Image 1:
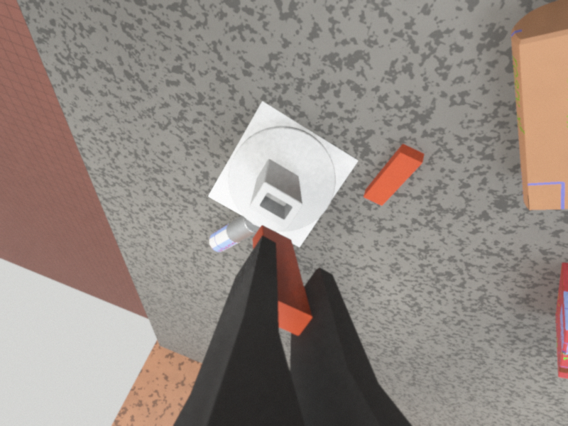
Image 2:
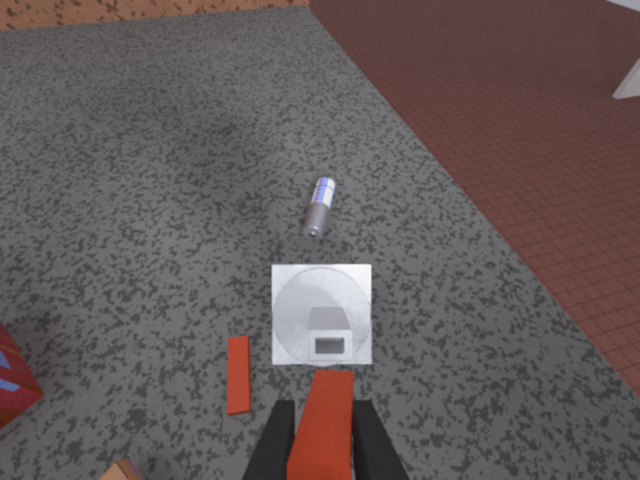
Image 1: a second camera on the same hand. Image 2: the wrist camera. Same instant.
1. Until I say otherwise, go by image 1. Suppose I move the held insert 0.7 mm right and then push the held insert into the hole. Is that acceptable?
Not yet. Swing the held insert's back end 6° left and 3° toward the camera, pivoting on its tip. Then make that move, and slide it straight in.
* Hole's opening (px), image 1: x=276, y=206
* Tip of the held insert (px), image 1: x=272, y=239
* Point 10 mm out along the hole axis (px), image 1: x=275, y=213
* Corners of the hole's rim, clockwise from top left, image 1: x=267, y=191, x=293, y=206, x=284, y=220, x=258, y=205
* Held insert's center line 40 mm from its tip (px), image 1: x=282, y=304
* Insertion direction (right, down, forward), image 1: [0.00, -0.34, 0.94]
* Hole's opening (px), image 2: x=329, y=345
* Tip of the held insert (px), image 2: x=334, y=380
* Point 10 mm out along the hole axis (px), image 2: x=330, y=353
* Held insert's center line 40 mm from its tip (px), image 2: x=321, y=460
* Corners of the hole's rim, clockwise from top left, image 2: x=315, y=337, x=344, y=337, x=344, y=353, x=315, y=354
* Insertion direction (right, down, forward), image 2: [0.00, 0.00, 1.00]
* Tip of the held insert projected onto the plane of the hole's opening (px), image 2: x=330, y=344
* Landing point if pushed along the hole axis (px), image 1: x=274, y=206
